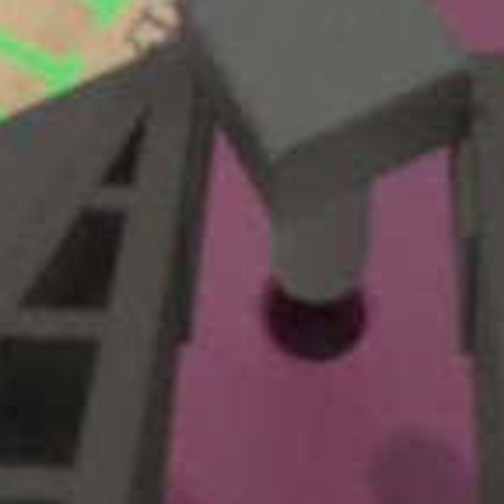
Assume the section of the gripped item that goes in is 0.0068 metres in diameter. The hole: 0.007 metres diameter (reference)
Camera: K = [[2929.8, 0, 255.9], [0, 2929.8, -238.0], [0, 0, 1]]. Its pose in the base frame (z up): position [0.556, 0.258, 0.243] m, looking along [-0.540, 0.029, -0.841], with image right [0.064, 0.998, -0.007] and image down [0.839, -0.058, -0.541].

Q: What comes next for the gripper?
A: It's lined up and straight, so guide it straight in.
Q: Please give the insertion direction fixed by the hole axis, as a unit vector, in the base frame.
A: [0.00, 0.00, -1.00]
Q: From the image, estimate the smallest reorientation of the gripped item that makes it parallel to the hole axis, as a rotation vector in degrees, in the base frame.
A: [0, 0, 0]
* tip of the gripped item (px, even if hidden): (318, 259)
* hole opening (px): (316, 311)
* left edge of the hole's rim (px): (265, 309)
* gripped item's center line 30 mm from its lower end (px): (322, 50)
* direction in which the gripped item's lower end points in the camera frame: [0.01, 0.54, 0.84]
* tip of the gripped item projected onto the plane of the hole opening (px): (316, 311)
